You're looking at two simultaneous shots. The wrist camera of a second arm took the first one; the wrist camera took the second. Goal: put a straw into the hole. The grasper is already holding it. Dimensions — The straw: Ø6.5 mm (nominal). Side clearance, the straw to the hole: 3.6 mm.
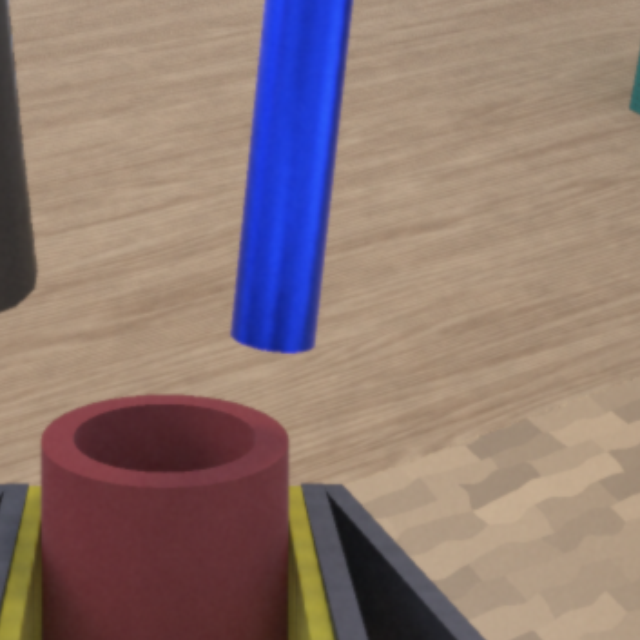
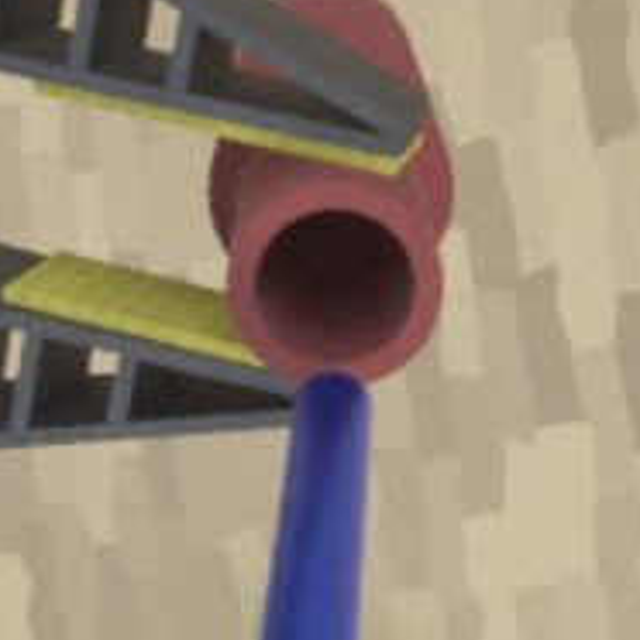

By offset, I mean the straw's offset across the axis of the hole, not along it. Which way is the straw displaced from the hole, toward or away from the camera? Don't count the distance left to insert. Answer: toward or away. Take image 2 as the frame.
away
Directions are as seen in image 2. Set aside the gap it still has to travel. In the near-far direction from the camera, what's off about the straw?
It's too far from the camera.
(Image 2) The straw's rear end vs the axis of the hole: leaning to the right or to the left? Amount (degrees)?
3° left
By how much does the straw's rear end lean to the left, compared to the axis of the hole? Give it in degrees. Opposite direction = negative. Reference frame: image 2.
+3
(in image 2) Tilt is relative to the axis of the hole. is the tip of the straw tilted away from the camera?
no
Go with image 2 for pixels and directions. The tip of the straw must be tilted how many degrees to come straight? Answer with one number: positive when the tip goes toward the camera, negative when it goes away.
-5°
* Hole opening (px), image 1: (164, 435)
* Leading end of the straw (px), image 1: (272, 338)
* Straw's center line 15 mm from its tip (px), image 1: (293, 143)
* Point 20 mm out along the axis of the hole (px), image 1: (164, 169)
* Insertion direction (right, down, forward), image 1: [0.00, 1.00, 0.05]
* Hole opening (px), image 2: (334, 286)
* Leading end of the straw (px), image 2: (333, 407)
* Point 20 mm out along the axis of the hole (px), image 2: (338, 363)
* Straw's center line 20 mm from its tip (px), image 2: (321, 524)
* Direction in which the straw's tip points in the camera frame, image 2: [0.11, -0.35, 0.93]
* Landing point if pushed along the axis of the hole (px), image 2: (332, 379)
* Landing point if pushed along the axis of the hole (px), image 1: (272, 428)
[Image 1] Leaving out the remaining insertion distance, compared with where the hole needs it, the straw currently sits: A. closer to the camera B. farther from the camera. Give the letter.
B
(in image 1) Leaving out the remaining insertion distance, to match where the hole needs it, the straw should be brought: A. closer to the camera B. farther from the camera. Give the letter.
A
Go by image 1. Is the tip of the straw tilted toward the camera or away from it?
away
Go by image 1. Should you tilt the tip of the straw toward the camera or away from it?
toward
